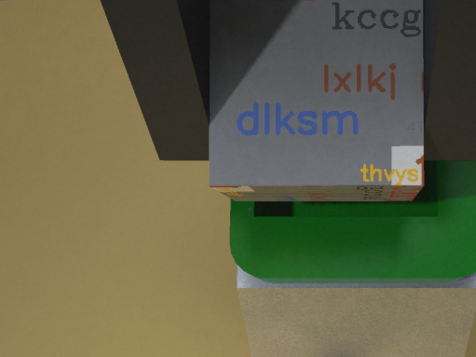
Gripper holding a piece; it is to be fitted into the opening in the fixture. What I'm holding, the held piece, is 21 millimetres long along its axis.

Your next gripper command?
Swing the piece's rear end 6° further from the camera, pivoting on its leading end. Move the piece 5.1 mm to the right. Then slide it straight in.
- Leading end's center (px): (323, 113)
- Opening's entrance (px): (346, 128)
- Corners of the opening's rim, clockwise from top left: (257, 43), (434, 43), (438, 216), (253, 216)
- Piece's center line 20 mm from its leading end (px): (316, 80)
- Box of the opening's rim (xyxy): [253, 43, 438, 216]
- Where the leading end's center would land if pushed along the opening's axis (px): (325, 130)
